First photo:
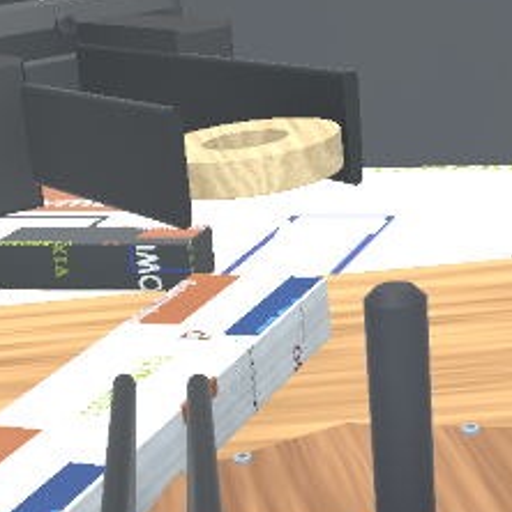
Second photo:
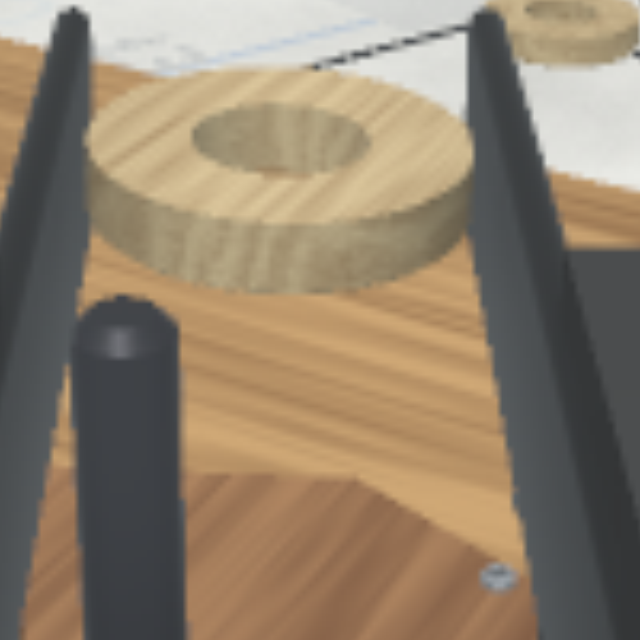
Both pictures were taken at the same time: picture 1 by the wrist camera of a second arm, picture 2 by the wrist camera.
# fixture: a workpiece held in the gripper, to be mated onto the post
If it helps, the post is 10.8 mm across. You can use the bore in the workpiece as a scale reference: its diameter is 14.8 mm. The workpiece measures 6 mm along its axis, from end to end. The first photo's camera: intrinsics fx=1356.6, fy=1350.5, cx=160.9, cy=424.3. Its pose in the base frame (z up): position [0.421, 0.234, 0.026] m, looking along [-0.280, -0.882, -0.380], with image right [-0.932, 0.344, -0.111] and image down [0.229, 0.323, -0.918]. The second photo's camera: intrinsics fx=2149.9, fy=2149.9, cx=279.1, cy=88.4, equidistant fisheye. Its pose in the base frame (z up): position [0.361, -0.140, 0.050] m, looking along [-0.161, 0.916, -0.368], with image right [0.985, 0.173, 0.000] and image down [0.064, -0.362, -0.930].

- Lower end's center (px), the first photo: (249, 175)
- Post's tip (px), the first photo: (394, 286)
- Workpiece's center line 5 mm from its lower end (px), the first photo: (246, 146)
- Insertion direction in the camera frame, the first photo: [0.11, 0.92, 0.38]
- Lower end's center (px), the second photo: (278, 207)
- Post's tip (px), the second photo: (122, 311)
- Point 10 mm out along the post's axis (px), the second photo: (119, 216)
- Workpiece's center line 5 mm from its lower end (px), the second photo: (280, 152)
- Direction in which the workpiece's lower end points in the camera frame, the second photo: [-0.03, 0.92, 0.38]
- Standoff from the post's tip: 19.8 mm
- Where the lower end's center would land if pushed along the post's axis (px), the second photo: (278, 411)
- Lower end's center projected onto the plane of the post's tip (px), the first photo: (259, 286)
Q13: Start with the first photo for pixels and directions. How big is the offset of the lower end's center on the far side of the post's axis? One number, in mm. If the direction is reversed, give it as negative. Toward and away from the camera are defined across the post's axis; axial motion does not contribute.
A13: 6.8
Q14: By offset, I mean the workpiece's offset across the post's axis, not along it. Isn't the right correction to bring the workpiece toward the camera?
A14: Yes
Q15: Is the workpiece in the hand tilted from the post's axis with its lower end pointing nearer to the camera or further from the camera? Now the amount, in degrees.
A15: 0.5° further
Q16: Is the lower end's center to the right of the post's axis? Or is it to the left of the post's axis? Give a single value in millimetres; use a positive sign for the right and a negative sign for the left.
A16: -23.1
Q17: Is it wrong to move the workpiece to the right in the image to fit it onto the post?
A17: No
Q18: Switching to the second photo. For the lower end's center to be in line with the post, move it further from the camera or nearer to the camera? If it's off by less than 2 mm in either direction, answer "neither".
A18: Further
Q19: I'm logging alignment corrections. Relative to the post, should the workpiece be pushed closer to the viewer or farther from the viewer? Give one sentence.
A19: It should be pushed farther from the viewer.
